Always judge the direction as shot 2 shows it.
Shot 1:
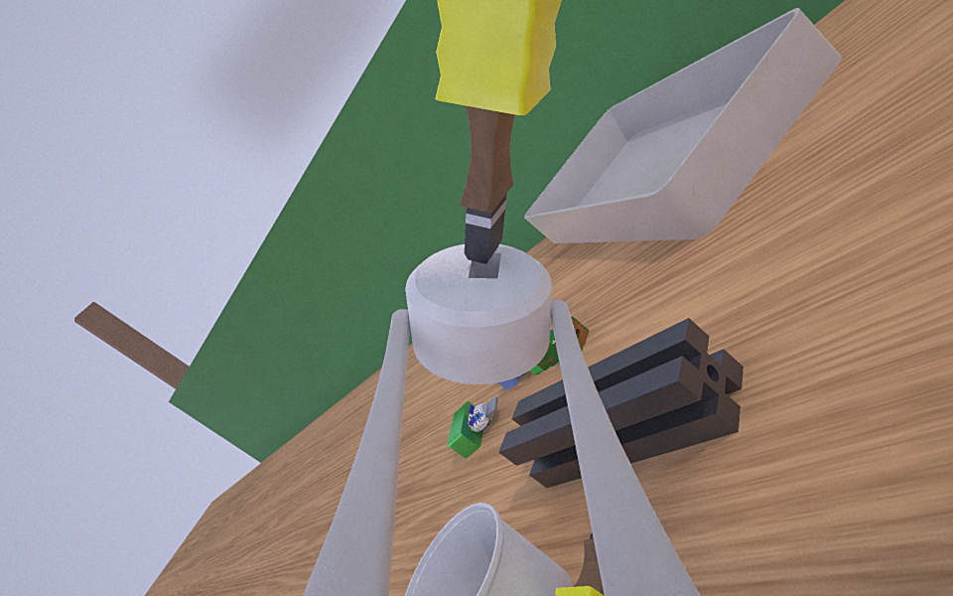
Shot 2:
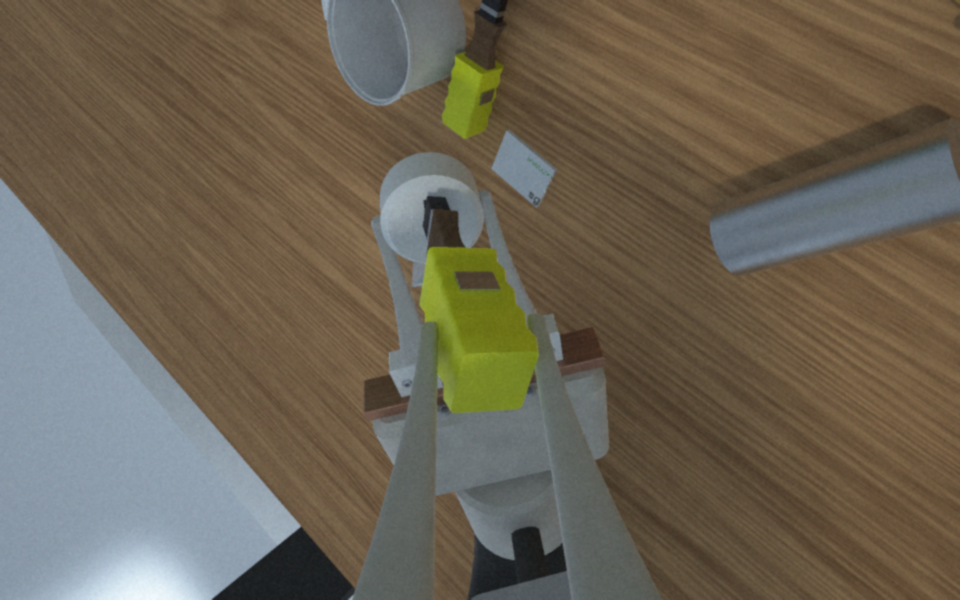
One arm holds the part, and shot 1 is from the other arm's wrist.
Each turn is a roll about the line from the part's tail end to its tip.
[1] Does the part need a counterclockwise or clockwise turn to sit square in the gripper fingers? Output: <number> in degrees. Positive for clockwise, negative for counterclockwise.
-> -14
